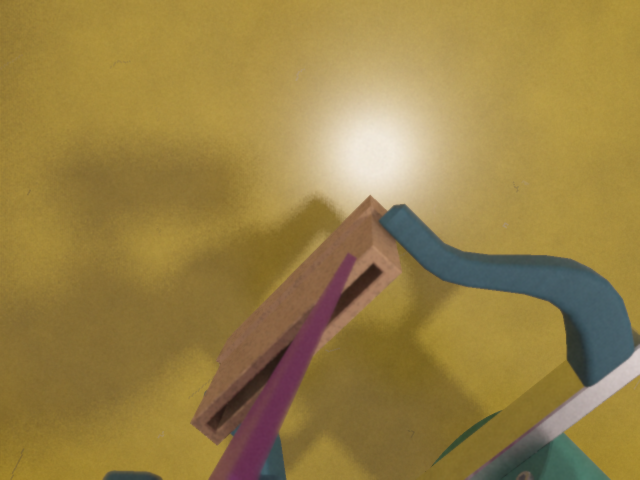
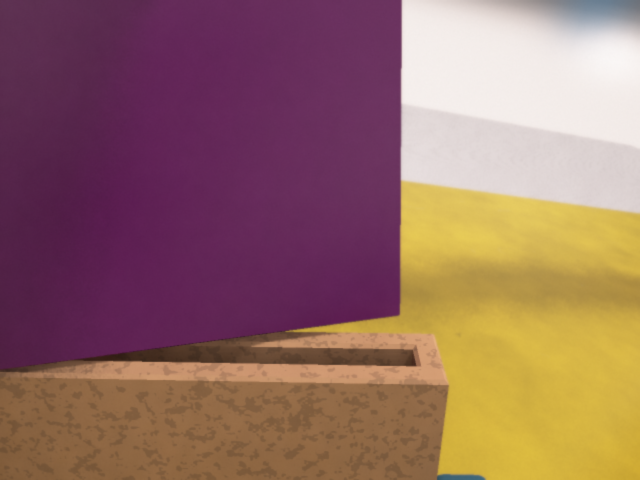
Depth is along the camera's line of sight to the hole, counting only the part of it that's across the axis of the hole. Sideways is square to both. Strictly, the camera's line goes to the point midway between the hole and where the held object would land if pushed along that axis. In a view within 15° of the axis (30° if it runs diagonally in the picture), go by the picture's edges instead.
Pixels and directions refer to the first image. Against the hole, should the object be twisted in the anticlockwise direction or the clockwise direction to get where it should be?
clockwise
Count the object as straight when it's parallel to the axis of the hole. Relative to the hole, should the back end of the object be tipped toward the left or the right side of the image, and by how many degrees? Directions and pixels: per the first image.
Toward the right side, 7 degrees
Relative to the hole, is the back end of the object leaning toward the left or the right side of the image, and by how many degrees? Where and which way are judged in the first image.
Toward the left side, 7 degrees
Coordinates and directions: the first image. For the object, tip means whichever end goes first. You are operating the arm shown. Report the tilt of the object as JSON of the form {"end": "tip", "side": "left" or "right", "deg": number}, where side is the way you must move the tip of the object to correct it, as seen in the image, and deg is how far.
{"end": "tip", "side": "left", "deg": 7}
